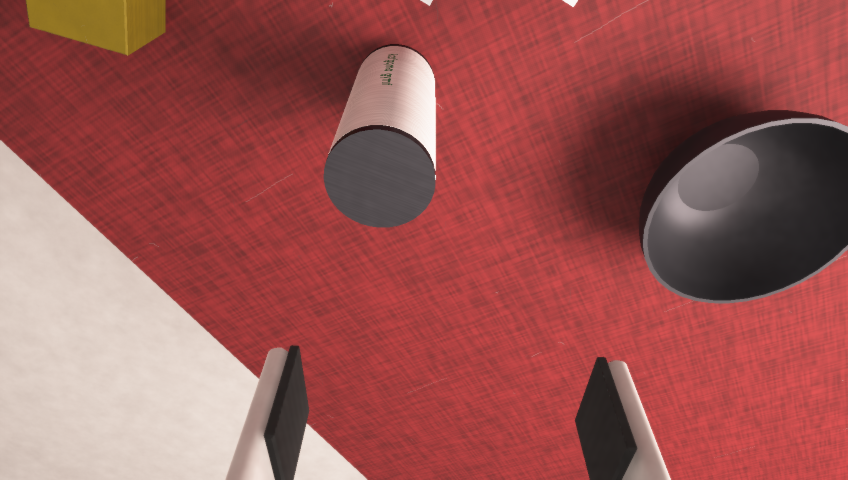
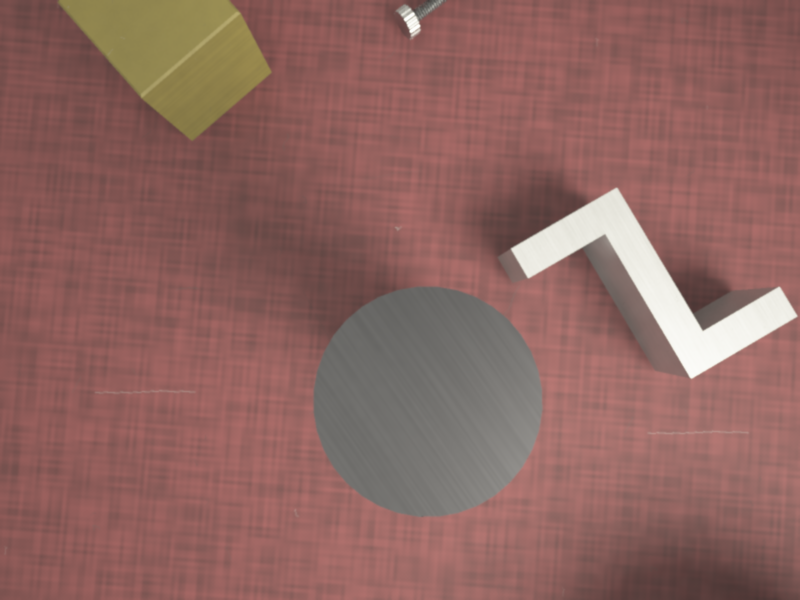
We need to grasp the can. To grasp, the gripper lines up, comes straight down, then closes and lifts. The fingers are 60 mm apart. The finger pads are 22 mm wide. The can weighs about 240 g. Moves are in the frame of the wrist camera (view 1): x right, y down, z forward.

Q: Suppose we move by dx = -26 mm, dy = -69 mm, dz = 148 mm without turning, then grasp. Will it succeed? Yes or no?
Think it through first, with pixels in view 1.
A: Open fingertips: [322, 162] and [441, 166]
Their height above the table: 116 mm
Way in: clear.
The fingers overlap it by 18 mm from their tips.
Width at the pads: 52 mm
Once gripped, the pads press on it head-on.
Weight: about 240 g
Center of mass: [389, 123], 1 mm horizontally from the middle of where it's gripped
The pads can hold that.
Answer: Yes

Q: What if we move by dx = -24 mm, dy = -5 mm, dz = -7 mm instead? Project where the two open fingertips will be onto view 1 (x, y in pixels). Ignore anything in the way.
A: [179, 365] and [478, 376]

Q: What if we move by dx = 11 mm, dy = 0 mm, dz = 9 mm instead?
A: [359, 368] and [618, 378]

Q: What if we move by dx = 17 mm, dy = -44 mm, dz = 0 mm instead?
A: [385, 174] and [664, 185]

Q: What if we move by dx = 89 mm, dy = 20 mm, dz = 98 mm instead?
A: [581, 362] and [728, 367]

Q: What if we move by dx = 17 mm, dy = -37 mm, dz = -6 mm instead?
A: [383, 203] and [678, 215]

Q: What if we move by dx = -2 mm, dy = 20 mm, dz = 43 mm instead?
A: [331, 405] and [531, 412]

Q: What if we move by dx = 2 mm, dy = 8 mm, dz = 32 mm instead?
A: [339, 374] and [556, 382]
